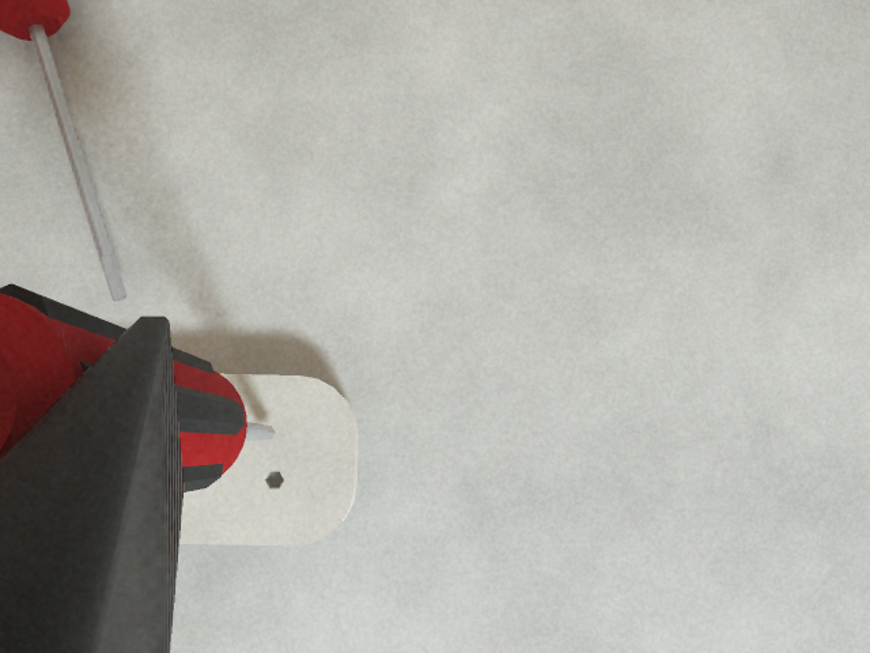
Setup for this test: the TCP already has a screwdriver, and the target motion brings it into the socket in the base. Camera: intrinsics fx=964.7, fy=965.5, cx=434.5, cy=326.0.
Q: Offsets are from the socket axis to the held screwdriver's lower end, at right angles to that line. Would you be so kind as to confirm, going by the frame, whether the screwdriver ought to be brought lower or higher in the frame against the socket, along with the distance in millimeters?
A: Lower, 9.8 mm

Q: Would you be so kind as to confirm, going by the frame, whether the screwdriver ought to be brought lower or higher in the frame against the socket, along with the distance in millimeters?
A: Lower, 9.8 mm

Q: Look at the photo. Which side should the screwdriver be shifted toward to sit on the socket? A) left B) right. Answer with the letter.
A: B

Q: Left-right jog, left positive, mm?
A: -1.0 mm

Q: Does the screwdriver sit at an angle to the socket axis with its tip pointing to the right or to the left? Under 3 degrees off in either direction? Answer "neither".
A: neither
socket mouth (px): [274, 479]
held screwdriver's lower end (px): [267, 433]
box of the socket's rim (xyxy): [265, 471, 282, 487]
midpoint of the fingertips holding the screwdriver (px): [42, 399]
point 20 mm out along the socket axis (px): [260, 482]
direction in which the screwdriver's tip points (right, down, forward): [-0.01, 0.12, 0.99]

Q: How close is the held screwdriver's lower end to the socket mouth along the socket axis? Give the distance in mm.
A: Hard to tell from nearly end-on: about 0 to 16 mm. A side view would settle it.
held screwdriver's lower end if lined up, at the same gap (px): [271, 480]
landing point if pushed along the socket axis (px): [270, 433]
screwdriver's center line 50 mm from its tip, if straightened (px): [223, 426]
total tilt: 1.3 degrees
